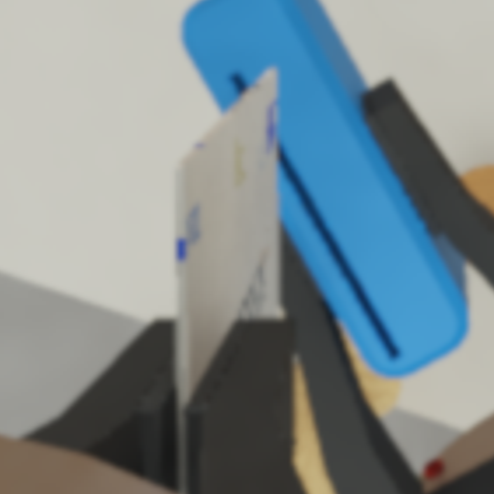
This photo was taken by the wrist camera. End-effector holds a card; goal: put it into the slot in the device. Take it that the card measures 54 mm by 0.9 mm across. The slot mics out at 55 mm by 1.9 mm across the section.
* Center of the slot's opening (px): (316, 218)
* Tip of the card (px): (275, 237)
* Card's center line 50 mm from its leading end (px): (233, 334)
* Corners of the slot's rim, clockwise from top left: (230, 80), (240, 74), (400, 353), (390, 358)
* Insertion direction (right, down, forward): [-0.05, -0.07, 1.00]
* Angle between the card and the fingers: 4 degrees
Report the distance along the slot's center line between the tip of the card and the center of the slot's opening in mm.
Unclear from nearly end-on: about 0 to 21 mm. A side view would help.
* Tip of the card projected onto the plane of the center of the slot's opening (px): (284, 222)
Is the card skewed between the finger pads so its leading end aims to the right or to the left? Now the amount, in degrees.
Left, 3 degrees
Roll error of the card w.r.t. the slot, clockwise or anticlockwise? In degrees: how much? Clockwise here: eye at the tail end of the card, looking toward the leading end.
Clockwise, 29 degrees
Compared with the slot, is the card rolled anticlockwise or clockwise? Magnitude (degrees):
Clockwise, 29 degrees
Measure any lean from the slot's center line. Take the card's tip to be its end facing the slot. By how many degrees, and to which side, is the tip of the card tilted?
2° to the left
